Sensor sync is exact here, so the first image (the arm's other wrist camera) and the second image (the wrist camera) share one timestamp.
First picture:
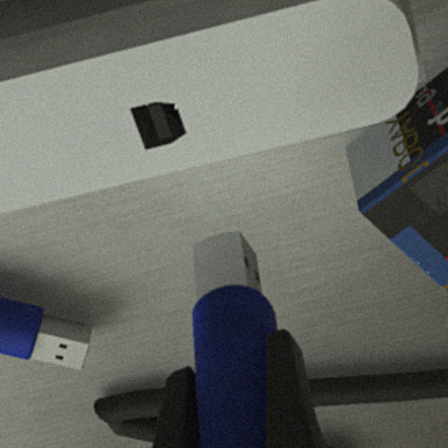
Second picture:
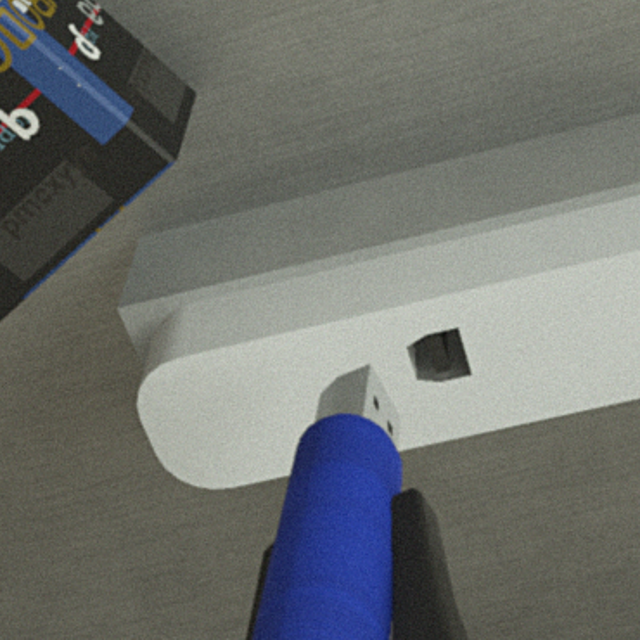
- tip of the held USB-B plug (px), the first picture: (226, 251)
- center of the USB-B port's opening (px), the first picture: (159, 124)
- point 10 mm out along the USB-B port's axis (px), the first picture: (154, 156)
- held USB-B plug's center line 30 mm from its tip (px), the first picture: (246, 426)
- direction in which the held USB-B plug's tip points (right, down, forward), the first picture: [-0.09, -0.54, 0.84]
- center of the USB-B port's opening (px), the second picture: (438, 357)
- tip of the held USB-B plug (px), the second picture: (358, 400)
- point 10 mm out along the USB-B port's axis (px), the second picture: (443, 403)
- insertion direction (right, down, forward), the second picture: [0.00, -0.44, 0.90]
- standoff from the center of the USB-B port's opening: 21.4 mm
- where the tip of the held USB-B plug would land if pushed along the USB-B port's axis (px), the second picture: (357, 299)
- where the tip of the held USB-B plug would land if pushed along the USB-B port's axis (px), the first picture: (227, 172)
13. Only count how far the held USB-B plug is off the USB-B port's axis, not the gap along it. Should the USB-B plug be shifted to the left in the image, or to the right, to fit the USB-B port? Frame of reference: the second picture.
It should be shifted to the right.
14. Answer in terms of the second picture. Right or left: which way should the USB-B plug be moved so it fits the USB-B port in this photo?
right
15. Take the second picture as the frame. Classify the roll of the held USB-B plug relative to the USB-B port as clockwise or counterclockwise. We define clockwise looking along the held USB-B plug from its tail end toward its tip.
counterclockwise
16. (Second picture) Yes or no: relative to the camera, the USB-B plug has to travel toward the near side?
No
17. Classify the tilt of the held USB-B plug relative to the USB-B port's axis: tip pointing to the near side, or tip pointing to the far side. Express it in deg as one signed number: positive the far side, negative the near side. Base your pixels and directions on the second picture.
+7
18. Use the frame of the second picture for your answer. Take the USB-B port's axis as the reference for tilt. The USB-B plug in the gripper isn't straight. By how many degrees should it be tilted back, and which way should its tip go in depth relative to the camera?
7°, tip toward the camera
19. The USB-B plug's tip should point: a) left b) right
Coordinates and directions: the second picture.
a
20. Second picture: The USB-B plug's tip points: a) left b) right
b
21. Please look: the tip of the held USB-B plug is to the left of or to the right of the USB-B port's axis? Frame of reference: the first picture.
right
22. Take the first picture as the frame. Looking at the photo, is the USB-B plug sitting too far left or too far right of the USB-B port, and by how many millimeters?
Too far right, 12.0 mm
